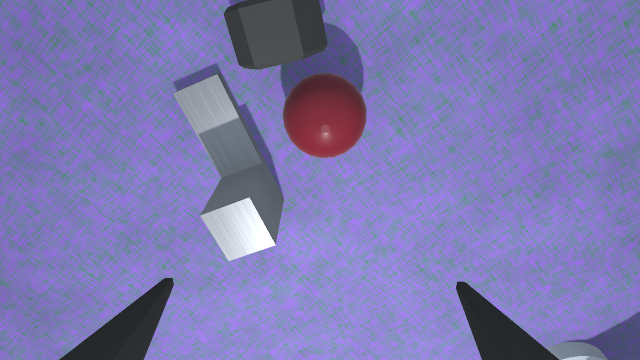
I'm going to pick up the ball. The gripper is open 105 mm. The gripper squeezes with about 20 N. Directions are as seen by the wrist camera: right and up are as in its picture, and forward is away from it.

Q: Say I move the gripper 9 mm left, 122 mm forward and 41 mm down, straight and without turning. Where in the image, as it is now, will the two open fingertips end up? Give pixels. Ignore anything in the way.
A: (229, 291) and (379, 292)

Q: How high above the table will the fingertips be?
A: 71 mm

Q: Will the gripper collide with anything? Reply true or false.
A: false

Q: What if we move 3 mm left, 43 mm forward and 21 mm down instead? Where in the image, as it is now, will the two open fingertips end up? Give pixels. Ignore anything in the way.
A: (202, 300) and (417, 303)

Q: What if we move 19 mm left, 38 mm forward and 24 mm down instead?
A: (164, 310) and (386, 312)

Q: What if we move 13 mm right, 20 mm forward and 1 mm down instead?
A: (223, 269) and (470, 272)

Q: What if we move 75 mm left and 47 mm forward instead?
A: (60, 255) and (271, 257)
